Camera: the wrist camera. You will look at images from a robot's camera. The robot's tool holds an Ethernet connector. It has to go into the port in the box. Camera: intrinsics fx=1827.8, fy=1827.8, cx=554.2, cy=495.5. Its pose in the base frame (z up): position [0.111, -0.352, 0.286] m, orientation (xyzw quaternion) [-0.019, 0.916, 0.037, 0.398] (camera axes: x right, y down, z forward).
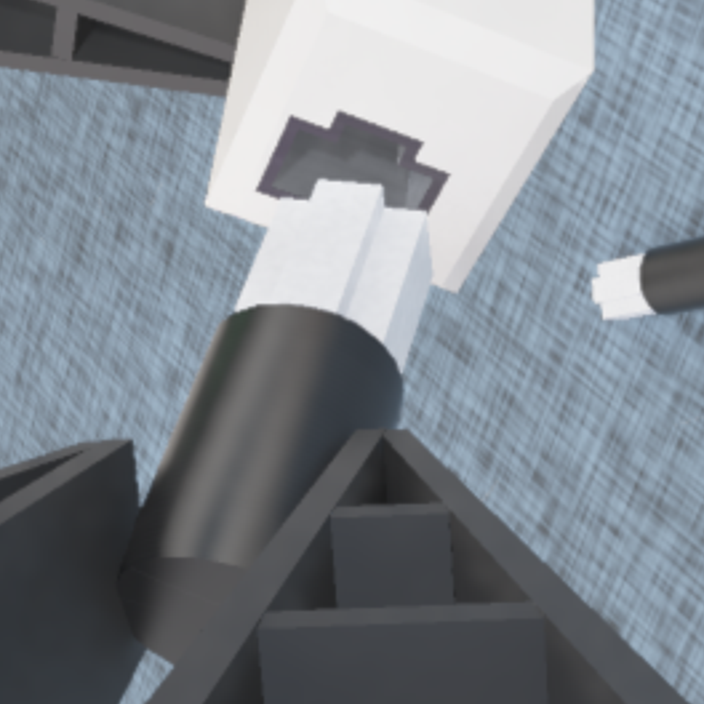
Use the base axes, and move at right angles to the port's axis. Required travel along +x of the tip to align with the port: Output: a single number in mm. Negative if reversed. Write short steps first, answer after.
Move right ≈ -1.1 mm, along [-0.59, 0.13, -0.80]
Move to the far side ≈ 4.2 mm, along [0.64, 0.68, -0.36]
x: -1.1 × -0.59 + 4.2 × 0.64 = 3.3 mm
Final answer: 3.3

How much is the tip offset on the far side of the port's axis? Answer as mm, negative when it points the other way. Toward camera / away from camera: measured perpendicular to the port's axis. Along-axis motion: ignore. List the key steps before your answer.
Tip at (358, 235), port at (352, 182)
Gap along the axis ≈ 10.7 mm
Pushed straight in, it lands at (370, 146)
Its miss has a component of 38.7 px to the near side
Scale that way ≈ 9.12 px/mm
Offset = 38.7 / 9.12 = 4.2 mm
Final answer: -4.2

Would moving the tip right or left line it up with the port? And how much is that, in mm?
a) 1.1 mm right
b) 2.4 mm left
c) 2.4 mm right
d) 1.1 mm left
d

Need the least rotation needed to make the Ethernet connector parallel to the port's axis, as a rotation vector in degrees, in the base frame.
[-6, -6, 3]

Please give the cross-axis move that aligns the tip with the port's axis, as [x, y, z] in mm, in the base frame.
[3.3, 2.7, -0.7]

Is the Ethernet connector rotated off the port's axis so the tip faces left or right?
right

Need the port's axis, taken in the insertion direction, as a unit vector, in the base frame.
[0.49, -0.72, -0.48]

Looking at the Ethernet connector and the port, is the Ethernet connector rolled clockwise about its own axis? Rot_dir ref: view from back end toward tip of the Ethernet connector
no

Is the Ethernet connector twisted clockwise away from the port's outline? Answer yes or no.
No

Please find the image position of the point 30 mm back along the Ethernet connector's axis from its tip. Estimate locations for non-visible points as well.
(253, 524)

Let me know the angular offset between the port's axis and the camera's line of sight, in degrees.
42 degrees

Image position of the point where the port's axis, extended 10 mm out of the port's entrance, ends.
(341, 265)

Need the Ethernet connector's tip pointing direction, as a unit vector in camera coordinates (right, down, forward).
[0.17, -0.75, 0.64]

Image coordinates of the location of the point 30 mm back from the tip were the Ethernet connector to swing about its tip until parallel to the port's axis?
(321, 536)
